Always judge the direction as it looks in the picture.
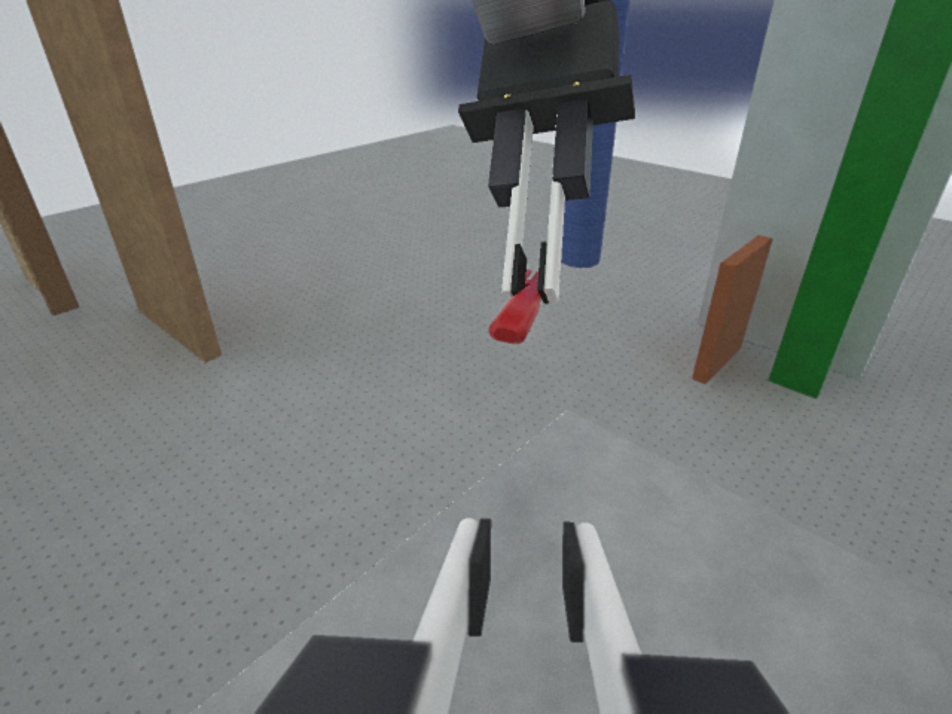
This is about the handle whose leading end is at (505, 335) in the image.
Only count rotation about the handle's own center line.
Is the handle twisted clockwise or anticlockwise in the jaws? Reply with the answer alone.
Clockwise
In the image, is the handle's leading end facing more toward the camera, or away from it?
Toward
